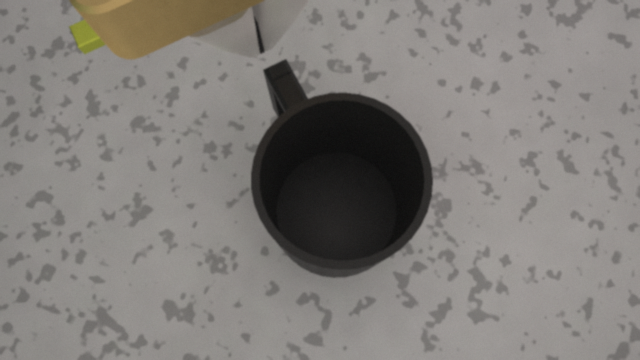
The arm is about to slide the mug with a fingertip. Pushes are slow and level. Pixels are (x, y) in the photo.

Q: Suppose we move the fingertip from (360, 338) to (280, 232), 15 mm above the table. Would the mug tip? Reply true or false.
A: false
